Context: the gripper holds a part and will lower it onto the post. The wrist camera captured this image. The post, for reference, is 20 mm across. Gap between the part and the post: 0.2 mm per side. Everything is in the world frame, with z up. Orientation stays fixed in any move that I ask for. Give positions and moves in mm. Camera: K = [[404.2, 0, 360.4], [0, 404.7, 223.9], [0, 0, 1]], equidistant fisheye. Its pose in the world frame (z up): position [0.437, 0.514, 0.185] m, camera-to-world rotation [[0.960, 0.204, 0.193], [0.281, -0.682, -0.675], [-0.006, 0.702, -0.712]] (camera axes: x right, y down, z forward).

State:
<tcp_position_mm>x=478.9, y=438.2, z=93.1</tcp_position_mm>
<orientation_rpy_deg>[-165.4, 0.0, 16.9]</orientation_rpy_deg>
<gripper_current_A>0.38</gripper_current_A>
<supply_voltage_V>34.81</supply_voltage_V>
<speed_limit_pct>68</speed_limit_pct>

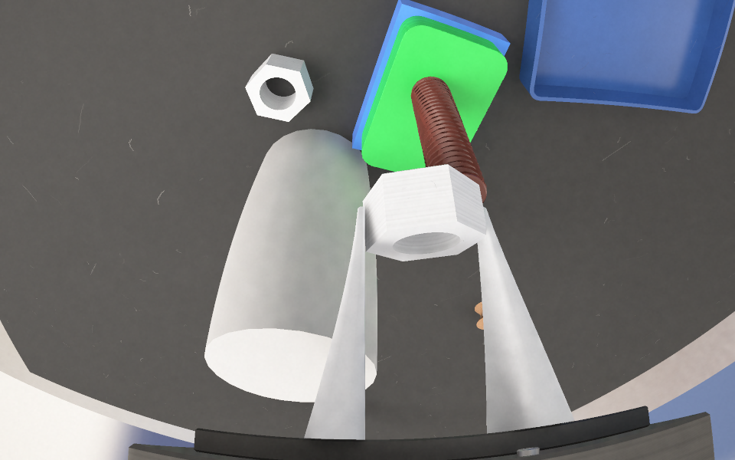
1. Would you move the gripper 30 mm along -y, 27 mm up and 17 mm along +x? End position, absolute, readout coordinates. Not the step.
x=495.9, y=408.2, z=120.1

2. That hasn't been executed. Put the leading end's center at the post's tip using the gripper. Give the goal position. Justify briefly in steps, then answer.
Now at x=478.9, y=438.2, z=93.1
Move by x=16.9, y=-3.4, z=-7.0
x: 478.9 + 16.9 = 495.8
y: 438.2 - 3.4 = 434.8
z: 93.1 - 7.0 = 86.1
=> x=495.8, y=434.8, z=86.1
